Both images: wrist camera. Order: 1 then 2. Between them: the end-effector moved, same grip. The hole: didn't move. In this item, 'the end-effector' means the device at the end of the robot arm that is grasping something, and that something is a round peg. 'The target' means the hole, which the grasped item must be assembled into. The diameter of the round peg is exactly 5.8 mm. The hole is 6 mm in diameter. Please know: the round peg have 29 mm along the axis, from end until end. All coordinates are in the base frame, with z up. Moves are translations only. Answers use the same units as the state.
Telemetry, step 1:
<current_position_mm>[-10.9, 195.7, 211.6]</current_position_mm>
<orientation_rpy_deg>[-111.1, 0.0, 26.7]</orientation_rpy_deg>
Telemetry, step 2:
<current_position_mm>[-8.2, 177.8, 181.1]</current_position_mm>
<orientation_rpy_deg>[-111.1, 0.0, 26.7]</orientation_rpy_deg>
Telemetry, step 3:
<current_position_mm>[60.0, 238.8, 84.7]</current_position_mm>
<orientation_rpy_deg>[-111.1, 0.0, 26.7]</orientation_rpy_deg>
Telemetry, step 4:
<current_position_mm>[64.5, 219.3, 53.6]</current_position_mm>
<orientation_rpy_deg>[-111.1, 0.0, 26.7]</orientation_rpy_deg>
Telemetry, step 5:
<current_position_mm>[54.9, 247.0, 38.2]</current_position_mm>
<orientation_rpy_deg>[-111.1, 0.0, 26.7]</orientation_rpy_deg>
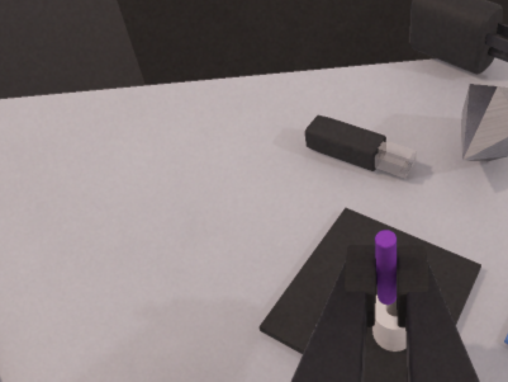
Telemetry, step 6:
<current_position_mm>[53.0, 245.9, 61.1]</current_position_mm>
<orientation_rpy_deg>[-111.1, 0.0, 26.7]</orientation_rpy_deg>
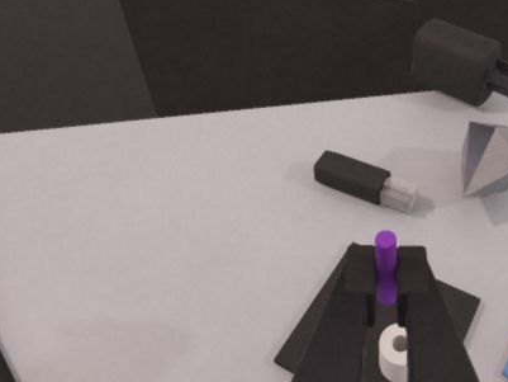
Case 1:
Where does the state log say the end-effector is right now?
[53.0, 245.9, 61.1]

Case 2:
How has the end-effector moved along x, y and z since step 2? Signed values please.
[61.2, 68.1, -120.0]

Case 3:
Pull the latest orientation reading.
[-111.1, 0.0, 26.7]
